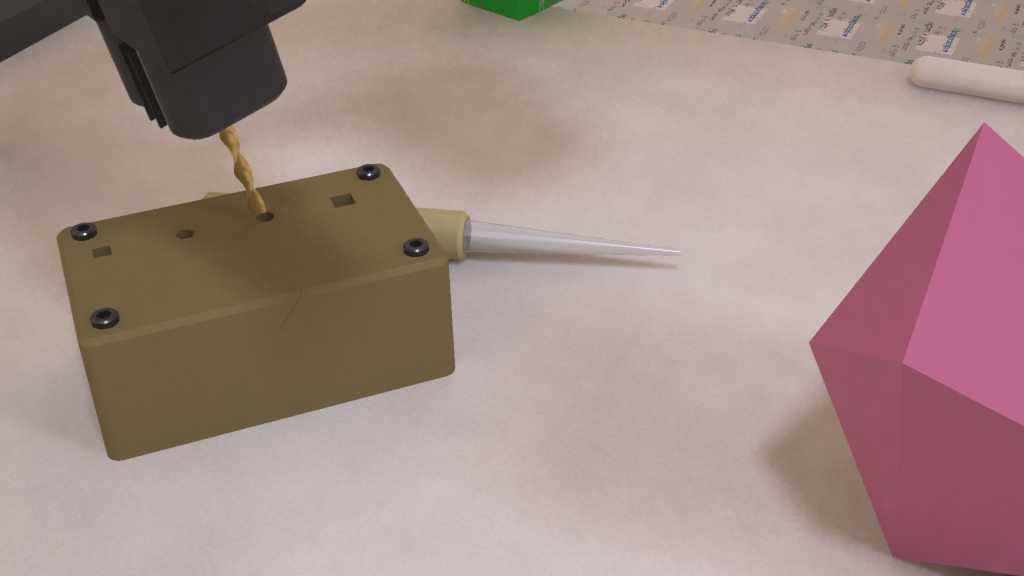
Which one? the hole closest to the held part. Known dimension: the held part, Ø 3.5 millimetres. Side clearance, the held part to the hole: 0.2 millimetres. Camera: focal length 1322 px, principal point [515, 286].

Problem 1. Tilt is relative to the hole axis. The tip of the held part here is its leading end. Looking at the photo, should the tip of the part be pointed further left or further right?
It should be pointed further left.
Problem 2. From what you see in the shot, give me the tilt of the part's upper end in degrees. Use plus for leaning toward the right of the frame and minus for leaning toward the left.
-10°
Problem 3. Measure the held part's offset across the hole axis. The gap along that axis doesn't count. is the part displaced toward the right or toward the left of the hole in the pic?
toward the left
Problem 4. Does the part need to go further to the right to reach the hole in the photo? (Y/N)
Y
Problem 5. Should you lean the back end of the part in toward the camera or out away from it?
away
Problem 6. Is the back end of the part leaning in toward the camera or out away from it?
toward
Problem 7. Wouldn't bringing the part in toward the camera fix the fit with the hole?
No
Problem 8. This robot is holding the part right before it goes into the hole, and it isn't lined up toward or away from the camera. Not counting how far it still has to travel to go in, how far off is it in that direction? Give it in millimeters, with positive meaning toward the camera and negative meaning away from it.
+0.7 mm
